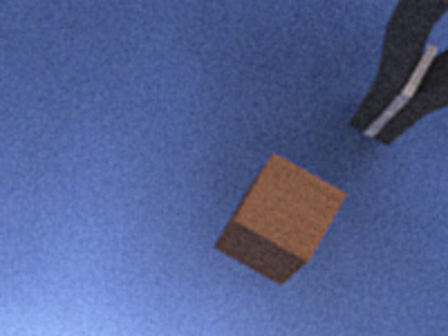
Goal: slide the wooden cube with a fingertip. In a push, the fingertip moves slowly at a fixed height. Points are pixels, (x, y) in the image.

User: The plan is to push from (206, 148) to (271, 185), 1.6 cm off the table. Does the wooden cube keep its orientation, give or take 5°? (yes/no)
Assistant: no
